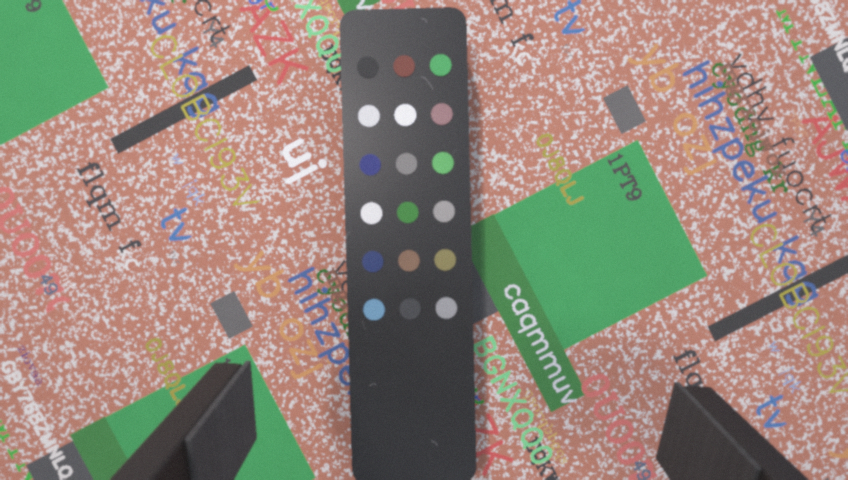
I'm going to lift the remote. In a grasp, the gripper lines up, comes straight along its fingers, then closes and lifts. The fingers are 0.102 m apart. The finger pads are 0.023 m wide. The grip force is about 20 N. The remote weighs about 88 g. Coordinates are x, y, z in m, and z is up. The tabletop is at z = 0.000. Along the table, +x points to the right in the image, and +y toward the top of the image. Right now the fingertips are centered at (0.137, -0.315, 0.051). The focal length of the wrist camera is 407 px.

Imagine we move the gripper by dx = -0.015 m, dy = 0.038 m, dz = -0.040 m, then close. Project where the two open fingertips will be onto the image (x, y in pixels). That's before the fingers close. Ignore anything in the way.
(259, 242) and (552, 256)

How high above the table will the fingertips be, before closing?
0.010 m

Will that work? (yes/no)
yes

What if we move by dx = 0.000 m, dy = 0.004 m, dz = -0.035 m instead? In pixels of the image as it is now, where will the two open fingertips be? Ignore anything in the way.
(298, 344) and (602, 359)

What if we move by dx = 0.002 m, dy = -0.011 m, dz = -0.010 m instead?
(276, 424) and (646, 443)

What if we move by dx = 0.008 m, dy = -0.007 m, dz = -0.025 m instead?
(315, 388) and (643, 405)

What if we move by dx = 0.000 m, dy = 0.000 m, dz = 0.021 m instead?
(208, 444) and (727, 471)

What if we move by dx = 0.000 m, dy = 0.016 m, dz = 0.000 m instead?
(254, 335) and (664, 355)

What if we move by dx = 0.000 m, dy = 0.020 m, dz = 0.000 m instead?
(254, 318) and (664, 338)
